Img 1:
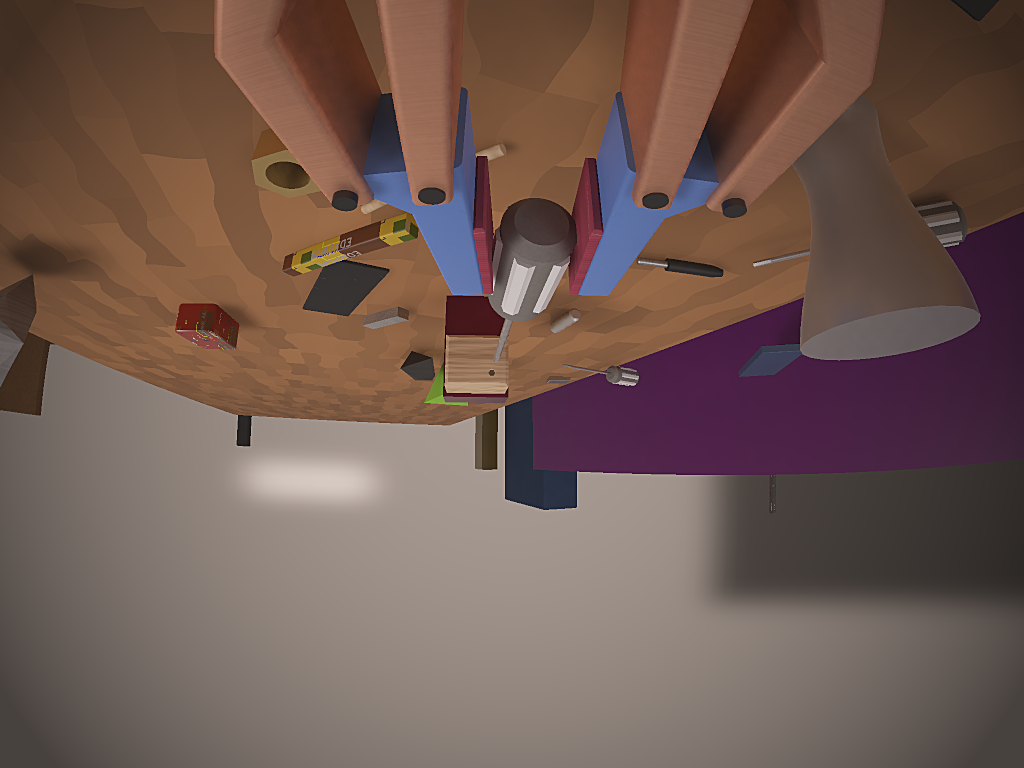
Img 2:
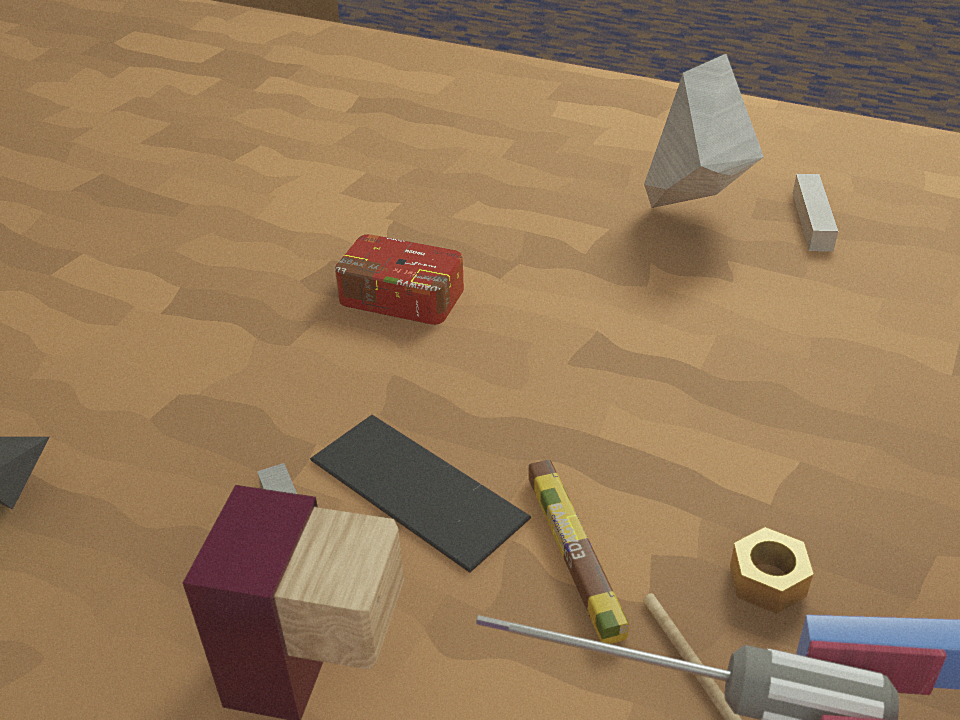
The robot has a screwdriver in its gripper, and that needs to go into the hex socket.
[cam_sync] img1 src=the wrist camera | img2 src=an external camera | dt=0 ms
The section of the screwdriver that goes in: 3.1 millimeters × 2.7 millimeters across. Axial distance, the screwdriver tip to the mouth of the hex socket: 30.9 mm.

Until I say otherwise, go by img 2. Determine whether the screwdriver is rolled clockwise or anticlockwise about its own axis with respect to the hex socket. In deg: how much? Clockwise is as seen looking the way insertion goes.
Hard to tell from this view: probably between 18° clockwise and 25° anticlockwise. A closer look or another angle would help.
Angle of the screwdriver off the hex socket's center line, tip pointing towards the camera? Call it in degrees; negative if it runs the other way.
2
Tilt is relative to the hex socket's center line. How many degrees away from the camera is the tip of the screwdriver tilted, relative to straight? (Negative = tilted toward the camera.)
-2°
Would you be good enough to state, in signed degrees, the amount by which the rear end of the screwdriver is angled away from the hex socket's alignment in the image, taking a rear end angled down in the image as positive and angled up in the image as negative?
+3°
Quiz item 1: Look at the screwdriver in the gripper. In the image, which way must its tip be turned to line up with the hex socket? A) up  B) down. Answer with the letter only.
B
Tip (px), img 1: (495, 359)
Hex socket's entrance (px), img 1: (491, 372)
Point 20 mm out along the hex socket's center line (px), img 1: (493, 365)
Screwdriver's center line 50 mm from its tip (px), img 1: (507, 324)
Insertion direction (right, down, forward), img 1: [-0.10, 0.17, 0.98]
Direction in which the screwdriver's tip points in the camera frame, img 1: [-0.13, 0.22, 0.97]
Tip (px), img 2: (476, 619)
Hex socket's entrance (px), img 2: (377, 601)
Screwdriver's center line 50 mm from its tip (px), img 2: (643, 657)
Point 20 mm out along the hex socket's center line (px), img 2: (441, 612)
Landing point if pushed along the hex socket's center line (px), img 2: (377, 603)
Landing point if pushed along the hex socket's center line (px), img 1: (492, 372)
